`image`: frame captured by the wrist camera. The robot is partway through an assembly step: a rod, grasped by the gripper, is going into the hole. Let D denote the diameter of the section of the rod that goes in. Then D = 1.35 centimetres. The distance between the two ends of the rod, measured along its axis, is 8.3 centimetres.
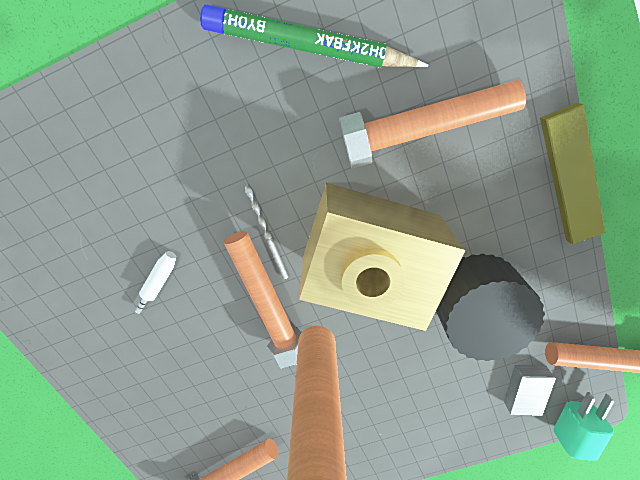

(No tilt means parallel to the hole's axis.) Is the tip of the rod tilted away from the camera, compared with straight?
Yes

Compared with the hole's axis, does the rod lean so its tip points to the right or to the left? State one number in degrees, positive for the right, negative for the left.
-1

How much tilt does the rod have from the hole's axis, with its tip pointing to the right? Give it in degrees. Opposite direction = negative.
-1

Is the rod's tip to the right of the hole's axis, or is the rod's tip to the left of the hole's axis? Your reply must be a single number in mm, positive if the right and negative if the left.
-25.2

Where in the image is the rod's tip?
[316, 342]

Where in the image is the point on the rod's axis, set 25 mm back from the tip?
[316, 384]

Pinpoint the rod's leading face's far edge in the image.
[319, 358]

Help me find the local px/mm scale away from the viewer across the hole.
1.9

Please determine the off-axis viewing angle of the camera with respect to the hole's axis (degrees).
32 degrees

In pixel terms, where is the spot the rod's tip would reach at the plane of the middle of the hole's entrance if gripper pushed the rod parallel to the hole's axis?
[317, 284]

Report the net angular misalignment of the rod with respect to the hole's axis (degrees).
8 degrees
